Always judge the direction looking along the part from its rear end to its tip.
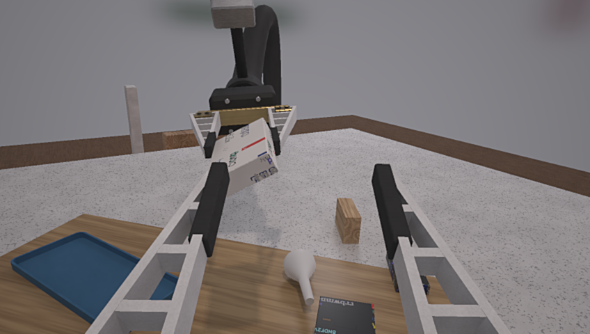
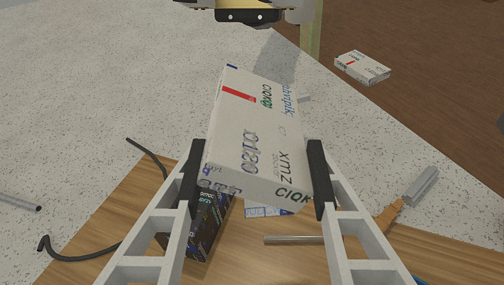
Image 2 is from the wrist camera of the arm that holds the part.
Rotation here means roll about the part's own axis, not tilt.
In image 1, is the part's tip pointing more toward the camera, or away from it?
toward
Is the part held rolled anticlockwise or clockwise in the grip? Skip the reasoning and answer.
clockwise
